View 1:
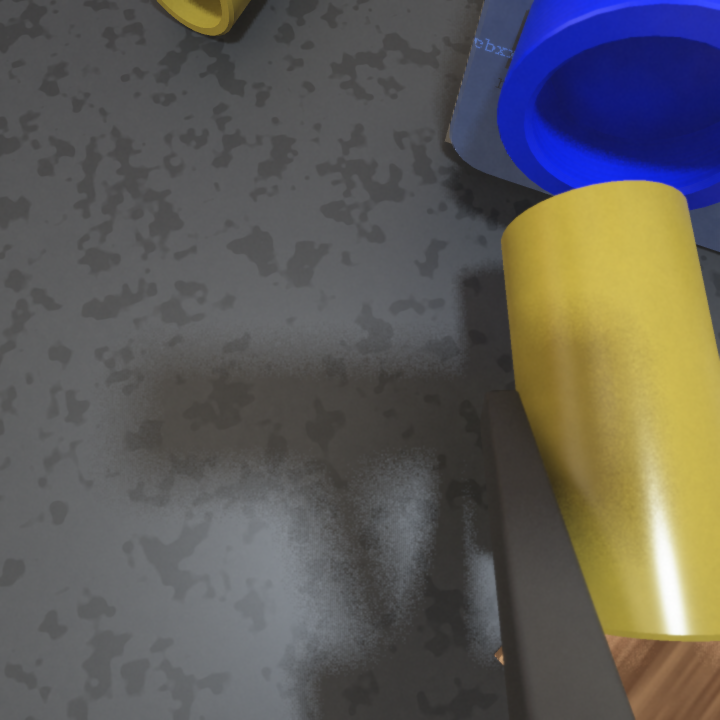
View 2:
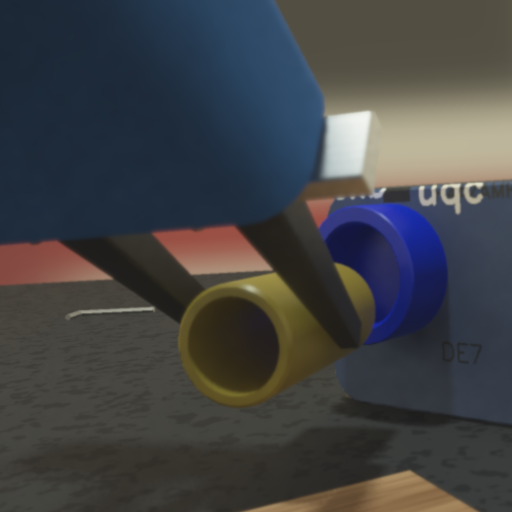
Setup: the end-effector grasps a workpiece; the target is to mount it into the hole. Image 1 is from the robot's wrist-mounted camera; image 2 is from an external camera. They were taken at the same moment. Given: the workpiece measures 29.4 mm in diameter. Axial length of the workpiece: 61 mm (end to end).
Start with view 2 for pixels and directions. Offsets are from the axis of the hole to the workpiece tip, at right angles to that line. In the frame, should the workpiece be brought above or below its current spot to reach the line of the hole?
Above

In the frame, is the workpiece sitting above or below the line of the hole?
Below

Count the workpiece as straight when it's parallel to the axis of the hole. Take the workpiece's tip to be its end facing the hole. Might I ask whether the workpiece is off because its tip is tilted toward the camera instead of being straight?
No

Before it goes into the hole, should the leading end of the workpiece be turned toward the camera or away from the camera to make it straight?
toward

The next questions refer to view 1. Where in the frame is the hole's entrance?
[634, 132]

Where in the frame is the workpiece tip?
[588, 230]

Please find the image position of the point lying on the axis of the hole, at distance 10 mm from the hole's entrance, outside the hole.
[619, 183]

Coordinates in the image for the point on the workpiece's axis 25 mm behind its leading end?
[609, 371]

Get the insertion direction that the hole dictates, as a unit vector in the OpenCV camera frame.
[0.35, -0.91, 0.24]

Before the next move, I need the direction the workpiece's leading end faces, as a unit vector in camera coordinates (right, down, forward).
[-0.02, -0.97, 0.26]

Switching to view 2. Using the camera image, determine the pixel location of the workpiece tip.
[329, 310]

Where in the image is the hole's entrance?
[357, 275]

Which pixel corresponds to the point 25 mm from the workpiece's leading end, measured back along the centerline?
[296, 322]

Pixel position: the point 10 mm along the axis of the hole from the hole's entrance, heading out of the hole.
[335, 279]

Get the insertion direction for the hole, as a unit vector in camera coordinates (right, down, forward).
[0.58, -0.08, 0.81]

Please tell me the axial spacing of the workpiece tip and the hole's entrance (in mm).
13.5

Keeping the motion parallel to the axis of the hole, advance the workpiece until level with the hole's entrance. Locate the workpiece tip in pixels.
[358, 303]

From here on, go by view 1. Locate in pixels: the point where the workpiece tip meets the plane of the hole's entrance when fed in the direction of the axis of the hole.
[607, 166]

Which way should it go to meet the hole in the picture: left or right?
Right

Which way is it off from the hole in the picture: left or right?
Left
